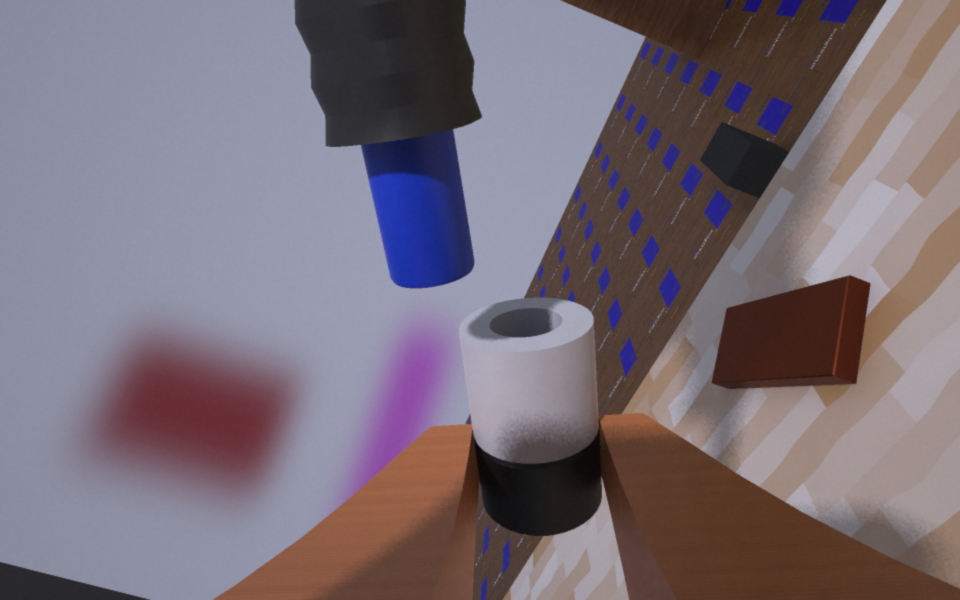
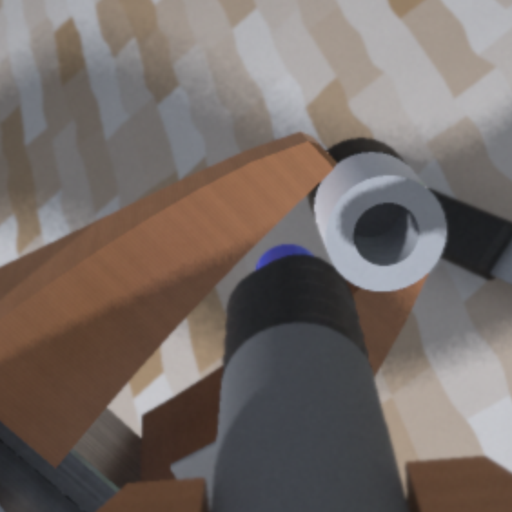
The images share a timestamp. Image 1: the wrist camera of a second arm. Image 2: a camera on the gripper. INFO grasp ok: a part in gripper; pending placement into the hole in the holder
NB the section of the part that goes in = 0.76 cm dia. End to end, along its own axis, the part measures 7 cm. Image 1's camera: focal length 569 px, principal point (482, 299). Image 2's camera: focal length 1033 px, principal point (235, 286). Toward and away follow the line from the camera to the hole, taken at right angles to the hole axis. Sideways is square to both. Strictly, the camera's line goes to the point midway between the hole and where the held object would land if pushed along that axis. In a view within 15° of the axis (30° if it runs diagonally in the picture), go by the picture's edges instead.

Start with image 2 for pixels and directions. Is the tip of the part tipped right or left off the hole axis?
right
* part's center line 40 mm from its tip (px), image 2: (302, 442)
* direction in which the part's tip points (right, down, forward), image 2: [0.02, -0.34, 0.94]
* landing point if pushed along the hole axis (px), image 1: (448, 372)
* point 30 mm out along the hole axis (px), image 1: (497, 25)
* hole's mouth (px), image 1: (525, 321)
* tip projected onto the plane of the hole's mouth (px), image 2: (281, 248)
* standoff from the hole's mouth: 10.0 mm
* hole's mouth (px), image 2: (386, 234)
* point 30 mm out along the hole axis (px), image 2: (439, 323)
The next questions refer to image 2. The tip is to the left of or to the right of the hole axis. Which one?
left
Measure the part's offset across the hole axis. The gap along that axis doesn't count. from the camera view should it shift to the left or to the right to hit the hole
to the right
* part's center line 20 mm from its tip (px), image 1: (385, 25)
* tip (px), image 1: (433, 272)
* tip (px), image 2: (287, 274)
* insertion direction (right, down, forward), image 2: [-0.03, -0.33, 0.94]
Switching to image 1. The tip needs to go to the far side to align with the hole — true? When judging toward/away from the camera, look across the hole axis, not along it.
yes
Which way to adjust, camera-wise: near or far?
Far.
